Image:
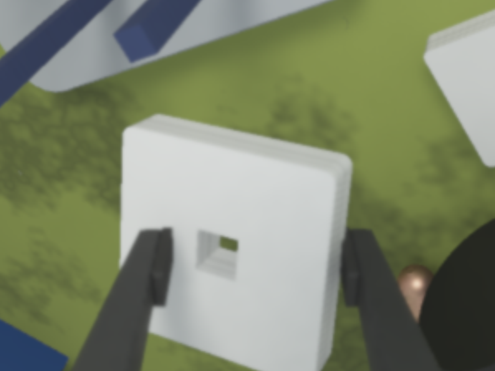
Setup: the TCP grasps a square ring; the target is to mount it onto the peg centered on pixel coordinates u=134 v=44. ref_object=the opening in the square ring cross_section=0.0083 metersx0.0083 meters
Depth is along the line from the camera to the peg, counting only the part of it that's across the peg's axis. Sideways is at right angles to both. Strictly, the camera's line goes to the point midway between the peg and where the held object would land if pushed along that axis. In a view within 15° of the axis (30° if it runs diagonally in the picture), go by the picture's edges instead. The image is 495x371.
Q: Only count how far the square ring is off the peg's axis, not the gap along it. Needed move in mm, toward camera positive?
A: 18.9 mm
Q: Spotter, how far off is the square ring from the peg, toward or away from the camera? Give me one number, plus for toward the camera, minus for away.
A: -18.9 mm
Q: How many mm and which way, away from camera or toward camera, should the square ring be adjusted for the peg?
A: 18.9 mm toward the camera.
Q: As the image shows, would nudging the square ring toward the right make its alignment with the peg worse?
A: Yes
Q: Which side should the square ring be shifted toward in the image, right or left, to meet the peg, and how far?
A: Left, 35.6 mm
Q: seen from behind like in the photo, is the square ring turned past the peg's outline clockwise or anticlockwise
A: clockwise
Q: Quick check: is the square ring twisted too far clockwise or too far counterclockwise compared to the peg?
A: clockwise
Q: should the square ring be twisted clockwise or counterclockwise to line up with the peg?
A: counterclockwise
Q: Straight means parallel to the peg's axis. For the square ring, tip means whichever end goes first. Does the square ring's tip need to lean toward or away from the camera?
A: It needs to lean toward the camera.
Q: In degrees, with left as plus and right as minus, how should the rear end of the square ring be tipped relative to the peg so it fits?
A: -15.6°
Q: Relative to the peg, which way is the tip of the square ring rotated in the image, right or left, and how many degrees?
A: Right, 15.6 degrees
